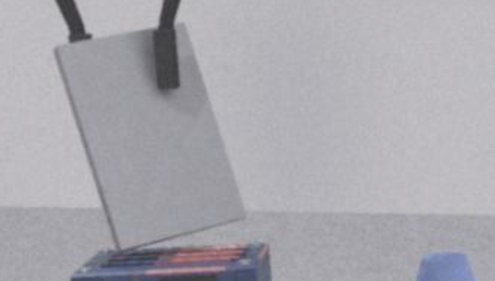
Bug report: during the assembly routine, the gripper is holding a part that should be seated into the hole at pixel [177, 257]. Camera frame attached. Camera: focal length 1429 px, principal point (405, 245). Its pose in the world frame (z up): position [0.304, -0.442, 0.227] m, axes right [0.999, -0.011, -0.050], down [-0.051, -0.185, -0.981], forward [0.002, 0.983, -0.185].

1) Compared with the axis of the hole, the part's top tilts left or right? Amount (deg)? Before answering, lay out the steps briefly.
Bottom at (183, 234)
50 mm back along its center line: (149, 128)
If it were straight, that would be at (174, 122)
The difference has a component of 25.7 px left
At about 2.3 px/mm, that's 25.7 / 2.3 = 11.2 mm
Its top leans asin(11.2 / 50) = 13° that way, so its bottom points right
=> left, 13°
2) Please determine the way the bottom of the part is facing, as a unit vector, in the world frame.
[0.26, -0.23, -0.94]
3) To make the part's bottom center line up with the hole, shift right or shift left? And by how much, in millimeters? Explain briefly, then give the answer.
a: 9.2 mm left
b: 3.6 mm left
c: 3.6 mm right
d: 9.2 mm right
Bottom at (183, 234), hole at (177, 257)
Gap along the axis ≈ 7.6 mm
Pushed straight in, it lands at (184, 251)
Its miss has a component of 8.3 px right
Scale that way ≈ 2.3 px/mm
Offset = 8.3 / 2.3 = 3.6 mm
=> b
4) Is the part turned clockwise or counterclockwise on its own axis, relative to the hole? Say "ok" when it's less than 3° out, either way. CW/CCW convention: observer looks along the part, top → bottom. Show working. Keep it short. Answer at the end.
Across its bottom, its midline runs from (119, 251) to (244, 218)
Matched to the hole, that would run from (118, 256) to (248, 213)
So it's rolled about 32° counterclockwise
=> counterclockwise
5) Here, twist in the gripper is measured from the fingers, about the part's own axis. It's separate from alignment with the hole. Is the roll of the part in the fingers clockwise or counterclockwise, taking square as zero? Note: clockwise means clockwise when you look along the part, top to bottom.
counterclockwise
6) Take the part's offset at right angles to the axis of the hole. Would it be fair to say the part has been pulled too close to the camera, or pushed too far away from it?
pushed
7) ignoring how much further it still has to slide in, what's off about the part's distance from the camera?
it's too far
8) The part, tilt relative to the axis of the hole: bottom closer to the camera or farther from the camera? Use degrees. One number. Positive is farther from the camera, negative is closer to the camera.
-16
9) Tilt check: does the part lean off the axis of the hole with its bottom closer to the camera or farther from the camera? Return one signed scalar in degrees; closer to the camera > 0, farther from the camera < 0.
16
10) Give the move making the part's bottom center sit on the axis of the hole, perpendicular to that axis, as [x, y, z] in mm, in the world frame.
[-1.6, -12.9, 0.0]
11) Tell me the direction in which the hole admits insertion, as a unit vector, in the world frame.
[0.00, 0.00, -1.00]
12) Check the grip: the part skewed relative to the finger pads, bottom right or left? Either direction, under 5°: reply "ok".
right
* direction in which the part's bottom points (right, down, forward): [0.31, 0.95, -0.05]
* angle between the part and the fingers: 20°
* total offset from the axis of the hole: 13.0 mm
